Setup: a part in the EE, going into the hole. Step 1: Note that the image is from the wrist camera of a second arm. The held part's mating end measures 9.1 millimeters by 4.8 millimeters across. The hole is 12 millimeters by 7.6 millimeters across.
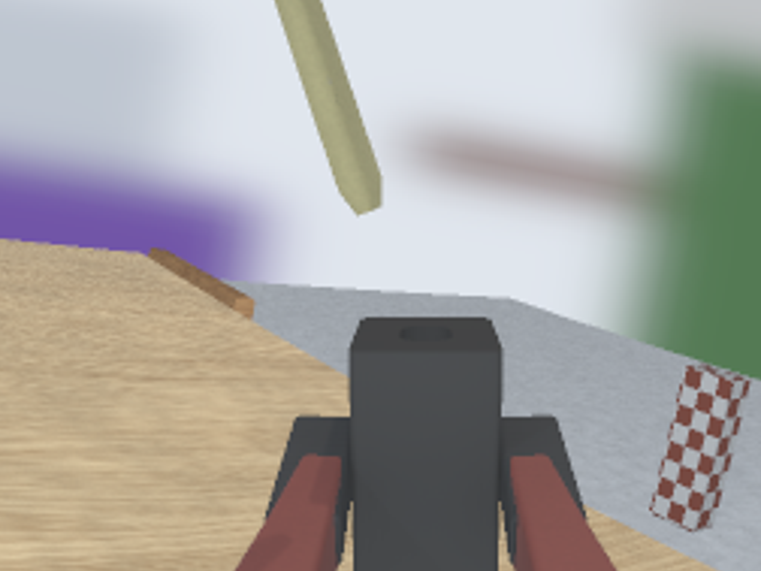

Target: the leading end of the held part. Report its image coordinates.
x=369, y=210

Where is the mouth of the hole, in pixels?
x=425, y=333

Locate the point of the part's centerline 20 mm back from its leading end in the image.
x=324, y=79

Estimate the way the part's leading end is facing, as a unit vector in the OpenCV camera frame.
[0.33, 0.94, 0.02]

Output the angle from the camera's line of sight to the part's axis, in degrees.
88

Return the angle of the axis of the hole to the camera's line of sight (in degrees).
78

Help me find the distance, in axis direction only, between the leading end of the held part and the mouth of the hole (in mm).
19

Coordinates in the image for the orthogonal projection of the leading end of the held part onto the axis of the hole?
x=425, y=209

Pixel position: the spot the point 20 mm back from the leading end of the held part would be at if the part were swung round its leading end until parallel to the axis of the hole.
x=369, y=71

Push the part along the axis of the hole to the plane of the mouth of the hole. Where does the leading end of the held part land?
x=370, y=339

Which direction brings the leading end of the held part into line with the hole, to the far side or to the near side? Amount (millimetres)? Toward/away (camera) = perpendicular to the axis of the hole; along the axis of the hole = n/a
Unclear from this view: somewhere between 5 mm to the near side and 6 mm to the far side. A closer look or another angle would help.

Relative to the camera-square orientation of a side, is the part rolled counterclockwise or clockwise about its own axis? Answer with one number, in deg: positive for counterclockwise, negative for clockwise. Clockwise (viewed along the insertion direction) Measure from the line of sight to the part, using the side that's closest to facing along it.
-25

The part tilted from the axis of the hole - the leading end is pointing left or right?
Right

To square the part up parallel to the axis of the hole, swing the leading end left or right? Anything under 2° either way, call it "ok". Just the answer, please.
Left

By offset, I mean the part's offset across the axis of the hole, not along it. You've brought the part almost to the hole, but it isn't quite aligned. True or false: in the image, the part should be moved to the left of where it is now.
False

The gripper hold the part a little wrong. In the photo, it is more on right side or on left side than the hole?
Left side

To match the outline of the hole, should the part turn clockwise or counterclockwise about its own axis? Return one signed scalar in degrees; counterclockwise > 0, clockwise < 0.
+20

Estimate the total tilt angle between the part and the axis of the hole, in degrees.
19
